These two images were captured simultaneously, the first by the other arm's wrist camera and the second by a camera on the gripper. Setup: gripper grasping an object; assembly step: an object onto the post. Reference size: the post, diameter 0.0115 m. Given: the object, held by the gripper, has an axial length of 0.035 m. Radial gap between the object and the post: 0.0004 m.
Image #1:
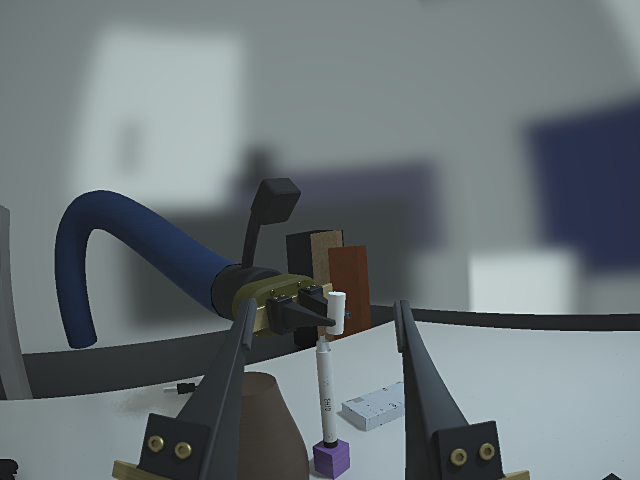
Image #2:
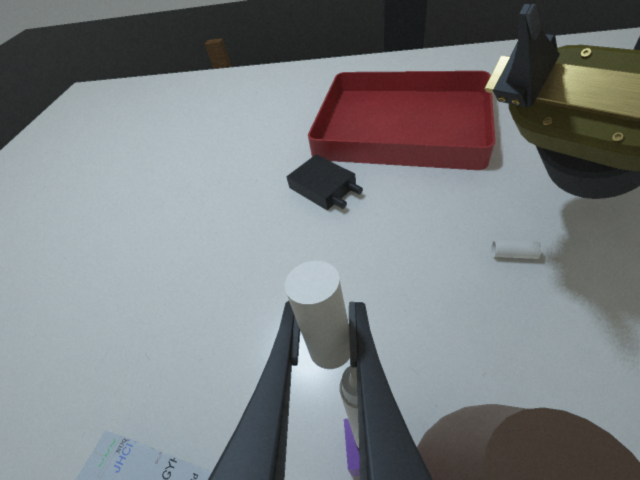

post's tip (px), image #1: (322, 335)
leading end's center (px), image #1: (334, 332)
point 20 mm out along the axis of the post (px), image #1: (320, 313)
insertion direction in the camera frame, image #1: [0.07, 1.00, -0.04]
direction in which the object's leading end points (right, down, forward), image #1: [-0.05, 1.00, 0.03]
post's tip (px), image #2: (356, 374)
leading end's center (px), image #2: (331, 348)
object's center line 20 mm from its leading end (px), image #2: (321, 313)
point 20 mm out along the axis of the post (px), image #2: (352, 350)
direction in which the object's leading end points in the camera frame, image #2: [0.17, 0.73, 0.66]
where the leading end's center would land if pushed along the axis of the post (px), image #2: (331, 351)
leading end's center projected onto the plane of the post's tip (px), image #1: (334, 334)
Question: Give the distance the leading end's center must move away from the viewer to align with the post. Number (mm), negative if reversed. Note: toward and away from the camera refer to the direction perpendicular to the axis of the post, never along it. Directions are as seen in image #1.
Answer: 0.2
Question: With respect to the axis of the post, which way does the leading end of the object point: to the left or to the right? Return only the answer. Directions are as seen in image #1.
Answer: left
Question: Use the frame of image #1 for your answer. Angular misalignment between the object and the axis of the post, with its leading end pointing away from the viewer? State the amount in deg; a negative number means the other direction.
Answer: 4.1
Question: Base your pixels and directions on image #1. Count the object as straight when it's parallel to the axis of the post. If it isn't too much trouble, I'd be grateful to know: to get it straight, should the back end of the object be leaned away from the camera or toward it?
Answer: Away
